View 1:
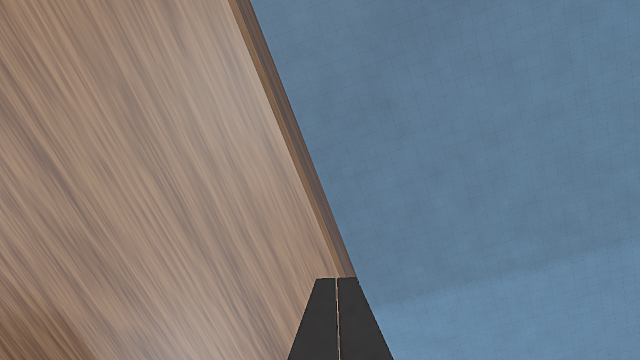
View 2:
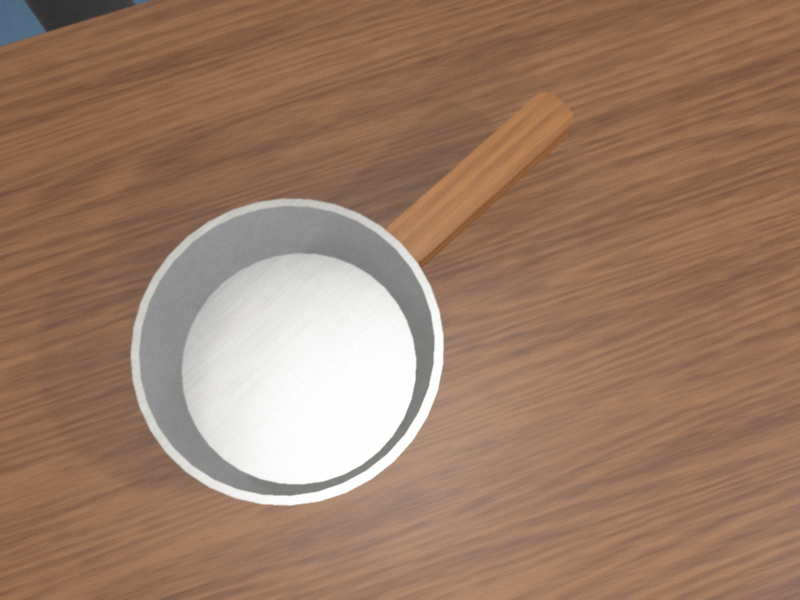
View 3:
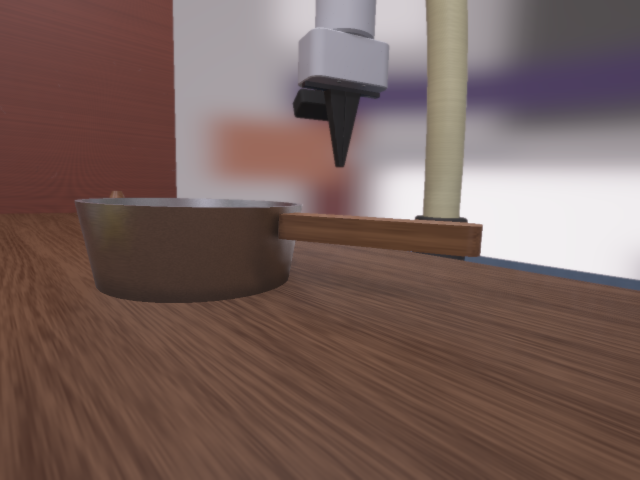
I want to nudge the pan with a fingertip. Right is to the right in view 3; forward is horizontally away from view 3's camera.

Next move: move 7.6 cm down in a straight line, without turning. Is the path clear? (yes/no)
yes
